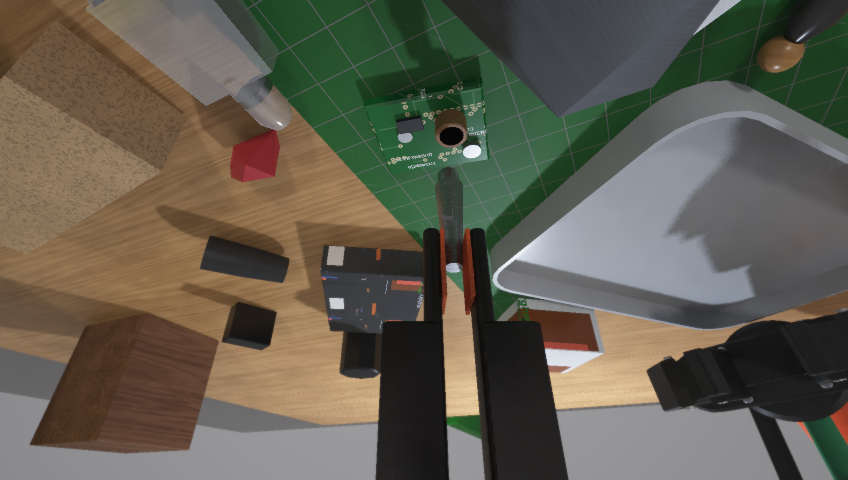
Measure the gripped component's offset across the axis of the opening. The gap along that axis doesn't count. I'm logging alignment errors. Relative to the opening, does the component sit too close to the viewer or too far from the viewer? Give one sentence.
It sits too far from the viewer.
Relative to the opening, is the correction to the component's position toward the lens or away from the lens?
Toward the lens
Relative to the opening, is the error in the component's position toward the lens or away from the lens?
Away from the lens
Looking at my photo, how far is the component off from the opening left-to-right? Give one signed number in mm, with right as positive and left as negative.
-2 mm
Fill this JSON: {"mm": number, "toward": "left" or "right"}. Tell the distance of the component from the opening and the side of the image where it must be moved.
{"mm": 2, "toward": "right"}
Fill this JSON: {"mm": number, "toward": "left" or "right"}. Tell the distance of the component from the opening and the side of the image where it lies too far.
{"mm": 2, "toward": "left"}
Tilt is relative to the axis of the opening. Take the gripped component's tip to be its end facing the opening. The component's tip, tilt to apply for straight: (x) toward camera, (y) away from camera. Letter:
x
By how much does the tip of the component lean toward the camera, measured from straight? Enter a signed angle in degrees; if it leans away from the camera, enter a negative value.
-4°
